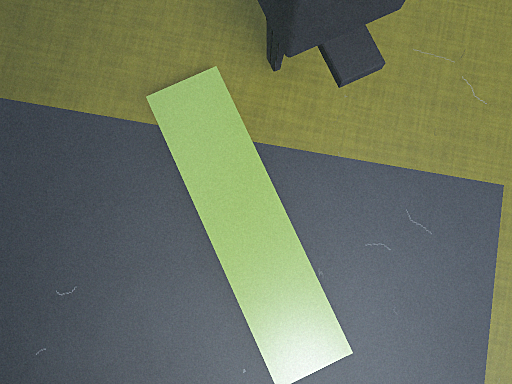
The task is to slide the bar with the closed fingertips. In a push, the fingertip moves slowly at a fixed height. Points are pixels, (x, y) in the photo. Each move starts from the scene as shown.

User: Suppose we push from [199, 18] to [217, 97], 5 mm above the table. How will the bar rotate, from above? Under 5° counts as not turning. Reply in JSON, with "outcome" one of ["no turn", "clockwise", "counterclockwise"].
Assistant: {"outcome": "no turn"}

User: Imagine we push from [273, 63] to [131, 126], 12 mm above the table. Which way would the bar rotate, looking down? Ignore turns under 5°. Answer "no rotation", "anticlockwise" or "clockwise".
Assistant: anticlockwise

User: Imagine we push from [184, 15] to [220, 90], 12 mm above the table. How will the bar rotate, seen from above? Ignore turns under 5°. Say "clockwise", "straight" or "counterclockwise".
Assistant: straight
